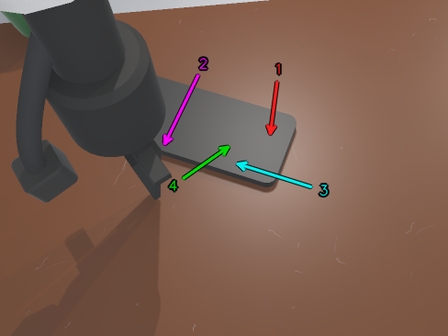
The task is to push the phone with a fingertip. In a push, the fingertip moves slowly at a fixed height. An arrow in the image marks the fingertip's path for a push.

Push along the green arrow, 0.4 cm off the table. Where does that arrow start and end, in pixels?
From (183, 178) to (228, 147)

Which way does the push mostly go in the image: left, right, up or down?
right

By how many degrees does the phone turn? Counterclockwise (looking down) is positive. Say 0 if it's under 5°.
22
